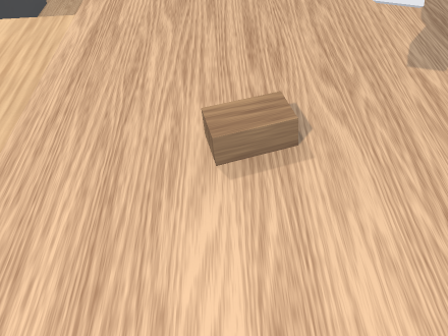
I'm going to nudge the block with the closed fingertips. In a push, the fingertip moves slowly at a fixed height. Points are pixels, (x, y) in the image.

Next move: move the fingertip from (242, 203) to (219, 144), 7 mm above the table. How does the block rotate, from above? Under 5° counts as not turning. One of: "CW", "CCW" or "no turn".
CW
